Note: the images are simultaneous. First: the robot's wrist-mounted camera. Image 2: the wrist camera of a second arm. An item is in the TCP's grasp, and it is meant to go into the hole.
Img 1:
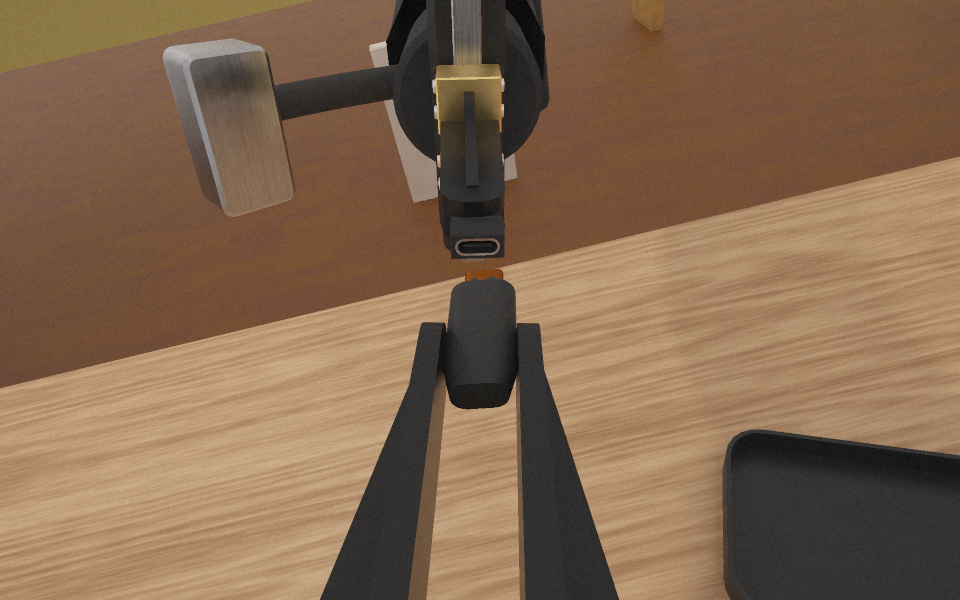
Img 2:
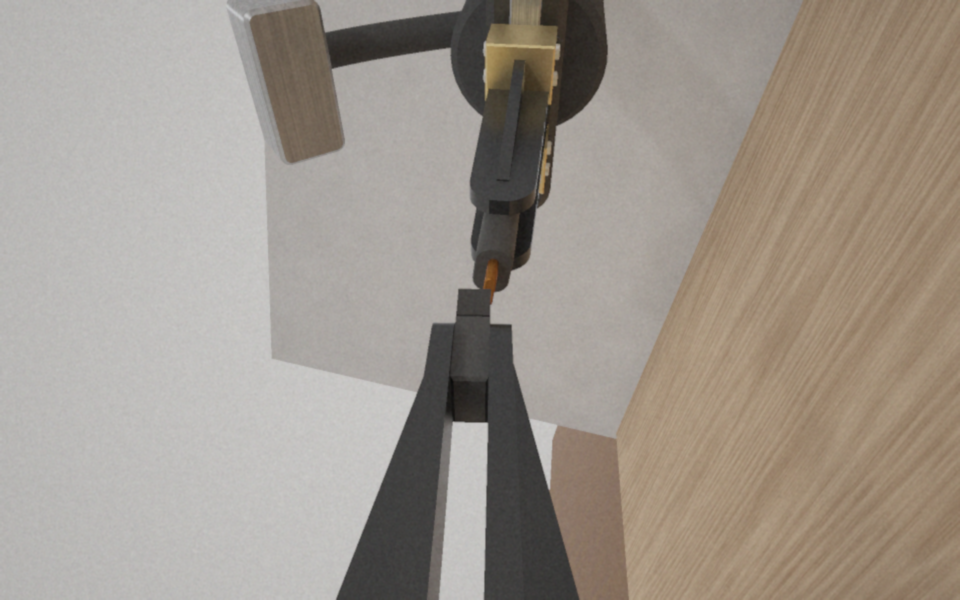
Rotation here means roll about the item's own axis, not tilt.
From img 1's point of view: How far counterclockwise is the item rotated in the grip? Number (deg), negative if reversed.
+7
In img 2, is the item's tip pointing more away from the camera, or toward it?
Toward
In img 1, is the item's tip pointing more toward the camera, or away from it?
Away
